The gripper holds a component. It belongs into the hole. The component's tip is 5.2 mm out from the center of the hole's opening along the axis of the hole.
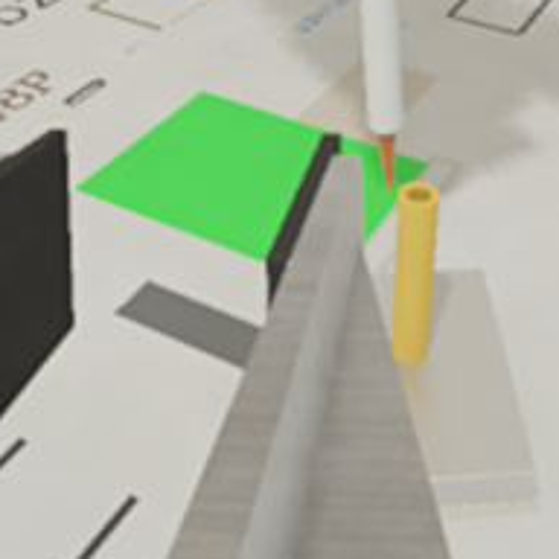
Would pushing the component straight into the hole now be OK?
No. Tilt the component's upper end 5° right and 8° to the near side, pivoting on its tip. Move the component 7.5 mm right and 5.9 mm to the far side. Then guide it straight in.
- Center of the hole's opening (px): (419, 194)
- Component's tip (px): (389, 191)
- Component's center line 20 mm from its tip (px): (385, 118)
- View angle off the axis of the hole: 52°
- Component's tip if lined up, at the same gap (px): (420, 178)
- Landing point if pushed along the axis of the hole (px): (388, 207)
